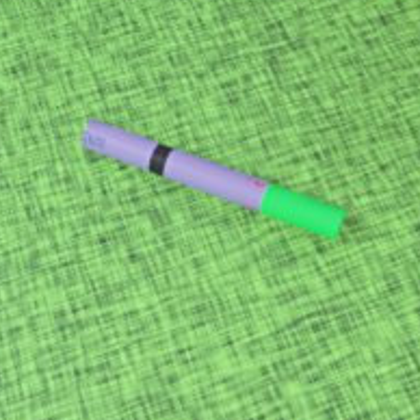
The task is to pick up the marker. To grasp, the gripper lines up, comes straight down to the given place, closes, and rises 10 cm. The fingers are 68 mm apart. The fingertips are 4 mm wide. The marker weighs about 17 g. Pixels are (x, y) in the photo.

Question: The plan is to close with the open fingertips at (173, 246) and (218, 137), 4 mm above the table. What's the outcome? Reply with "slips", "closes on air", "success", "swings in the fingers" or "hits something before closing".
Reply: success
